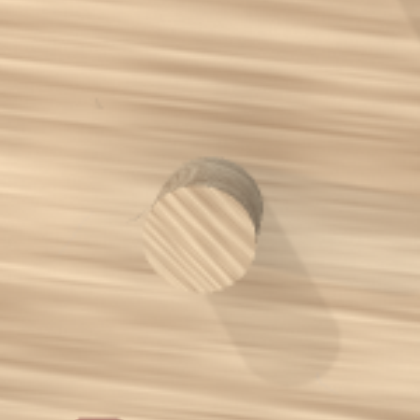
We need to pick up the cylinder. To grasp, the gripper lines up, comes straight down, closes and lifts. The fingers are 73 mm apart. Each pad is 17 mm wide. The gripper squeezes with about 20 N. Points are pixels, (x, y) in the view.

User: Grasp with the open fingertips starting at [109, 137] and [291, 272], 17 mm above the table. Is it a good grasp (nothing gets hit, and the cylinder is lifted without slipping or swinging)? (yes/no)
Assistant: yes
